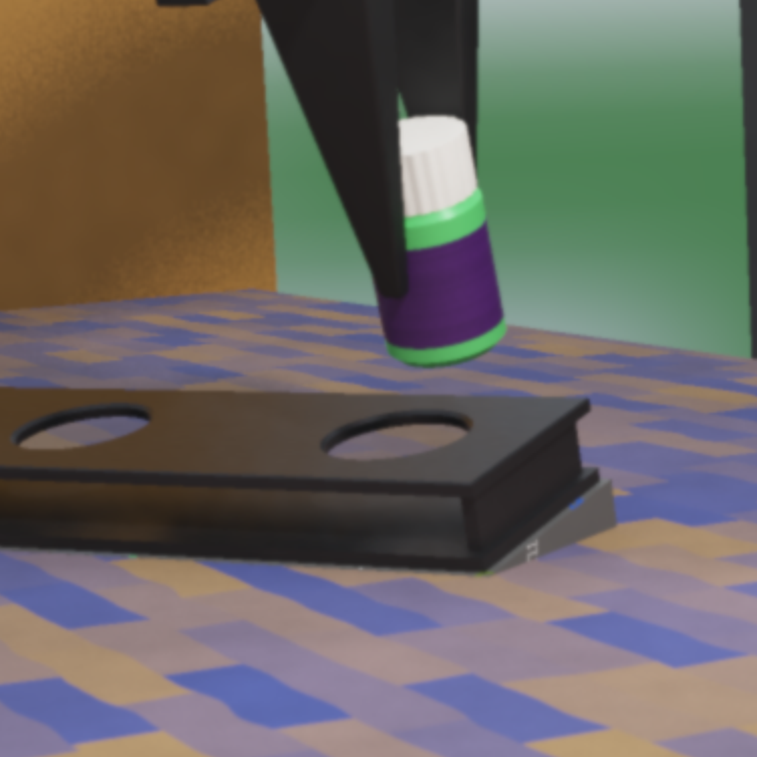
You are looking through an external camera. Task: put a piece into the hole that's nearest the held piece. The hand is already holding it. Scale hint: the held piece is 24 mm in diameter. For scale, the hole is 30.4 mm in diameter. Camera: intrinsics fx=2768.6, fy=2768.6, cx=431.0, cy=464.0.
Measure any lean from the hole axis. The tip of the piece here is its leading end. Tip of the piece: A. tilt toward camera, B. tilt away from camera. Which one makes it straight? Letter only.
A

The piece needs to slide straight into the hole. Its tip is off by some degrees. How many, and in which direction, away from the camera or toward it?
6 degrees, away from the camera.

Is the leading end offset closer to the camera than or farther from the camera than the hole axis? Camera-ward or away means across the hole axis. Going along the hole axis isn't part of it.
closer
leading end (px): (448, 347)
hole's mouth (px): (396, 433)
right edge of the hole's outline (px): (469, 423)
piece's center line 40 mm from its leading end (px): (411, 156)
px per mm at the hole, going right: 4.8
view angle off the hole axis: 73°
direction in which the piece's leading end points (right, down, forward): [0.18, 0.90, 0.41]
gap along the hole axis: 21.6 mm
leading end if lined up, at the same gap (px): (381, 333)
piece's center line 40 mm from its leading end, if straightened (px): (419, 149)
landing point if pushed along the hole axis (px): (463, 450)
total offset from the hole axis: 22.0 mm
